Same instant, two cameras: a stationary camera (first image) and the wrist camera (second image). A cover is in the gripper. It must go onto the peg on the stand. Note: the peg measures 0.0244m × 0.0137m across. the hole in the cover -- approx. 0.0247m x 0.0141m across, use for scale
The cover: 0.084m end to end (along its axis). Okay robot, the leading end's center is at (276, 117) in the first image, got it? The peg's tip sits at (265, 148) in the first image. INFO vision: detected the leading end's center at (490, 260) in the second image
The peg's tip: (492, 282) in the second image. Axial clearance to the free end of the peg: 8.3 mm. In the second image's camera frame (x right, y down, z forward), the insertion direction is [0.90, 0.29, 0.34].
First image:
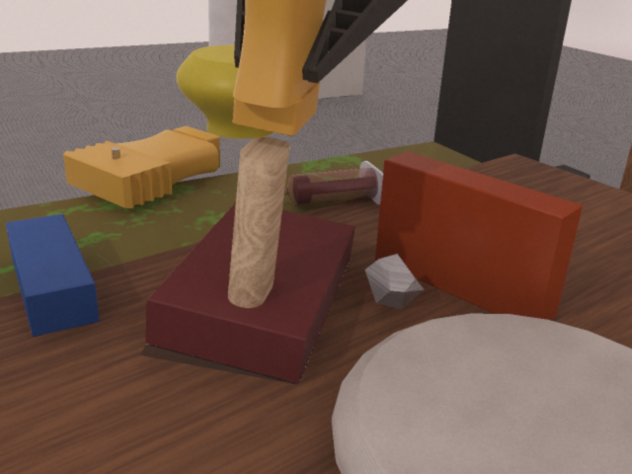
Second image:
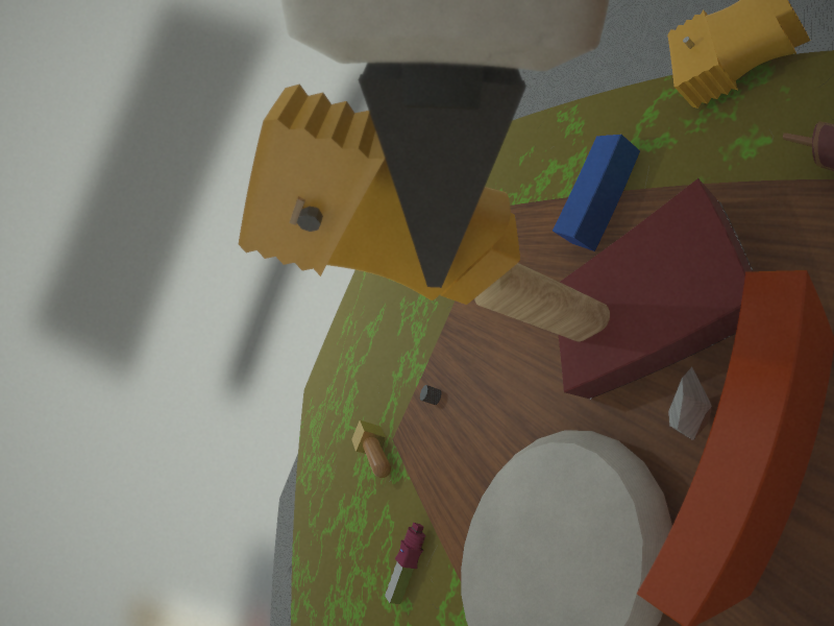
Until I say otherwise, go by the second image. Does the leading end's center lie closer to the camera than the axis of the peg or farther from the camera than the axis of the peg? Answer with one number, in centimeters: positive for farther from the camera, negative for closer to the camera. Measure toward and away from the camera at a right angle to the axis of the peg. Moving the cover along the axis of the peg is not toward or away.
-0.7

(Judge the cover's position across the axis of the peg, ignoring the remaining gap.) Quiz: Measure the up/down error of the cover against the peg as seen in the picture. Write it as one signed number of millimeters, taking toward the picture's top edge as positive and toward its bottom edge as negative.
+7 mm

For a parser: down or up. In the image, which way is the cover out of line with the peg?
up

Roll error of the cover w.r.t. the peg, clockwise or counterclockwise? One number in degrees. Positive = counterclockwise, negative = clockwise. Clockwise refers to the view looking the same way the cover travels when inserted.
0.0

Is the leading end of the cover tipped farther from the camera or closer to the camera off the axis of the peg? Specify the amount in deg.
0.0°

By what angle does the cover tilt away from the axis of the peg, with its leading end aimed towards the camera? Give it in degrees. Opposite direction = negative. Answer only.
0.0

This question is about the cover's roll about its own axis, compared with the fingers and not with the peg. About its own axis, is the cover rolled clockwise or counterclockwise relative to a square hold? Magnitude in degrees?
0.0°
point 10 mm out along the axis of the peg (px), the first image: (268, 120)
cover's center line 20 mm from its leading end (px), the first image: (282, 60)
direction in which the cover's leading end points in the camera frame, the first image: [-0.13, 0.88, 0.46]
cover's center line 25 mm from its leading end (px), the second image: (428, 235)
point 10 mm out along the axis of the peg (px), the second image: (470, 273)
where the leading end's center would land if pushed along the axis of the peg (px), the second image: (508, 268)
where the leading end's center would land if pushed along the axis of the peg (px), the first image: (273, 140)

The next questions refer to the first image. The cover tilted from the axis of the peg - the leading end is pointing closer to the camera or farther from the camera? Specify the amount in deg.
0.0°
